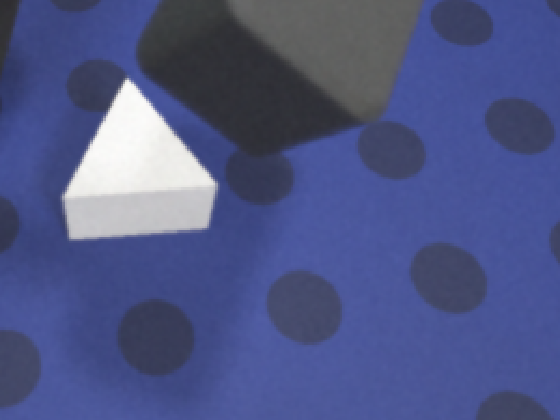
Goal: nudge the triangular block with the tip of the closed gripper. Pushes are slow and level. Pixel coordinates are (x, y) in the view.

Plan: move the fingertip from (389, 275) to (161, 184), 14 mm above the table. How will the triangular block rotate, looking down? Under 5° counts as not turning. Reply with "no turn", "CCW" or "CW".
no turn
